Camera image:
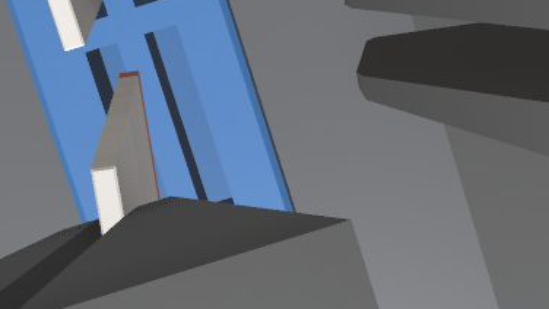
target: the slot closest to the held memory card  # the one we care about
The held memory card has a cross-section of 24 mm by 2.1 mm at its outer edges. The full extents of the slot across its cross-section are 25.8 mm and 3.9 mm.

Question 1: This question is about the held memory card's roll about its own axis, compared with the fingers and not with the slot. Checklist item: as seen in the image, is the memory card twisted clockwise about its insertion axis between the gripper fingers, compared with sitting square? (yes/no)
Yes
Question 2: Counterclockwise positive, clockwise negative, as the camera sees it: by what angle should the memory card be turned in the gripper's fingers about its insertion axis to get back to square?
9°
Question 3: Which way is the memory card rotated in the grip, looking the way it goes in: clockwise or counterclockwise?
clockwise
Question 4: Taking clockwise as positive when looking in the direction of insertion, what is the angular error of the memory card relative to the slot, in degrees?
9°
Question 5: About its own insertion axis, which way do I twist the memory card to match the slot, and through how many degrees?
Counterclockwise, through 9 degrees.
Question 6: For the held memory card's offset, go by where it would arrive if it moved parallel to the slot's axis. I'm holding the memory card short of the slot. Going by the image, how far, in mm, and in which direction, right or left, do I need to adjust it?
1.6 mm, left
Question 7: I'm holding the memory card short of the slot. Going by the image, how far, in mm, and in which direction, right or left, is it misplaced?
1.6 mm, right
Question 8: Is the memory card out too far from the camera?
Yes
